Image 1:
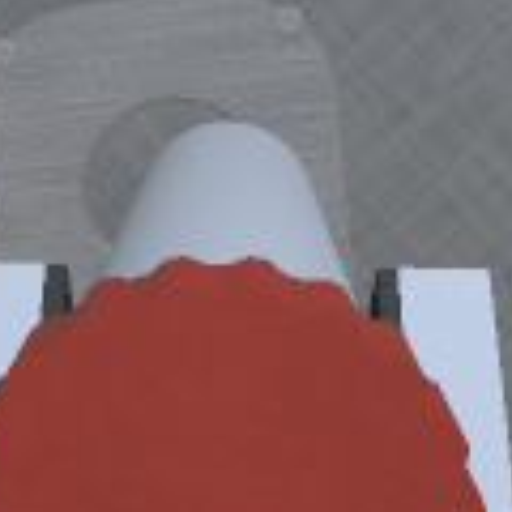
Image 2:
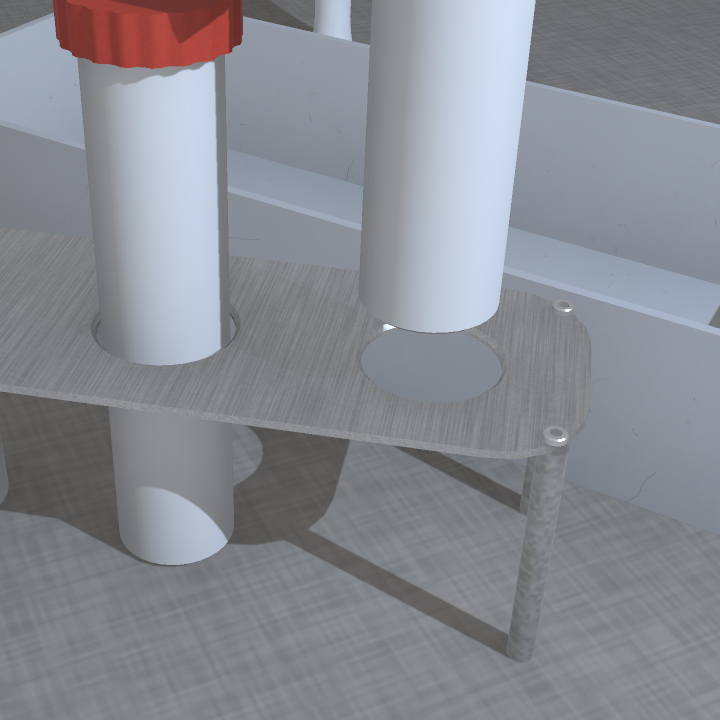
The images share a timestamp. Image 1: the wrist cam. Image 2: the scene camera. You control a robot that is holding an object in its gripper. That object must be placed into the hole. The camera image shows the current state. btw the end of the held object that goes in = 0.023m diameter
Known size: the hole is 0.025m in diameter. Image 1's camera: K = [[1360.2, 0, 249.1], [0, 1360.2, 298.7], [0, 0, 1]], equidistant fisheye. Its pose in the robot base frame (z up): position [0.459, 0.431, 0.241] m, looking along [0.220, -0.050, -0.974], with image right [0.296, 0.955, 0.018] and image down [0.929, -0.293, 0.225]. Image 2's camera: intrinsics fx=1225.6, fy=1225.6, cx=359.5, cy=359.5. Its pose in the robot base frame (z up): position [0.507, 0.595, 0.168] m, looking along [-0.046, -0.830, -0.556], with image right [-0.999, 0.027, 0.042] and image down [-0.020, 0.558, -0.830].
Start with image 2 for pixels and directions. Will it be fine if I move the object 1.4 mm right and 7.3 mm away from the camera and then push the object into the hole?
Yes. It's already straight, so go ahead.
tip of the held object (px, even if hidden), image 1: (226, 208)
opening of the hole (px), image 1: (174, 190)
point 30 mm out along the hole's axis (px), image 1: (165, 226)
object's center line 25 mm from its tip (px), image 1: (225, 244)
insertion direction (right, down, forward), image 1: [-0.02, -0.22, 0.97]
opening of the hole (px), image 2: (431, 357)
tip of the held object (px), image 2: (428, 300)
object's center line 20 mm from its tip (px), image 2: (437, 189)
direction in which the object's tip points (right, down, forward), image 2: [-0.04, 0.83, 0.55]
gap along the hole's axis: 16.0 mm
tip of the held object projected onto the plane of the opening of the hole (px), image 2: (421, 380)
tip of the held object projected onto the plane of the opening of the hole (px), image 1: (226, 190)
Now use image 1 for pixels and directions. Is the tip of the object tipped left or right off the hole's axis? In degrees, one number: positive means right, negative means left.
0
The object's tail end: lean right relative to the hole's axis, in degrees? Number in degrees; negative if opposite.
0
